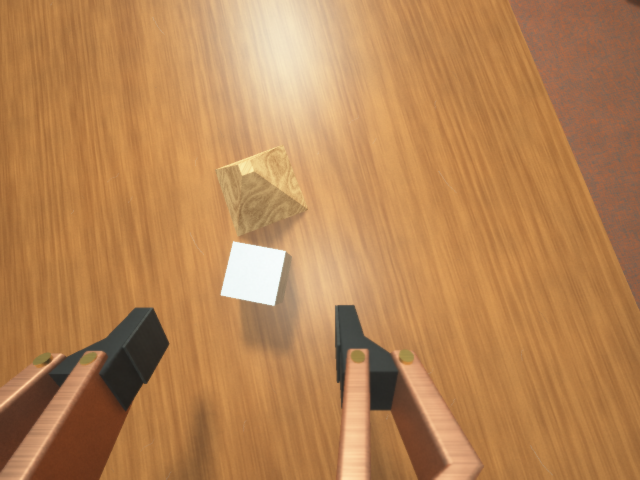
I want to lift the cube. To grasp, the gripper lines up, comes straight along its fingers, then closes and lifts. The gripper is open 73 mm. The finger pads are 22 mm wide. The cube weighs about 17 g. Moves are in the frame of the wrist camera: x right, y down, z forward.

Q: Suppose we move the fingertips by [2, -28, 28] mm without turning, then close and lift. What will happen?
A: It's held firmly, and lifts cleanly.

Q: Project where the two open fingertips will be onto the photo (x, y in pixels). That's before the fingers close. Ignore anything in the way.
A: [195, 256] and [335, 254]

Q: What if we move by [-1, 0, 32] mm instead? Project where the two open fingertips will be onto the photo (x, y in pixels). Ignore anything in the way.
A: [192, 308] and [329, 306]

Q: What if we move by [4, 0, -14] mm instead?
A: [151, 337] and [347, 335]

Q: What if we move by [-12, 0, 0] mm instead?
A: [134, 326] and [307, 324]

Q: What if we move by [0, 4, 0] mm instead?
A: [162, 336] and [335, 334]

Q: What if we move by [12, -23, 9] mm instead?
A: [200, 269] and [361, 267]

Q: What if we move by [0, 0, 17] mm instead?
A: [182, 315] and [333, 313]
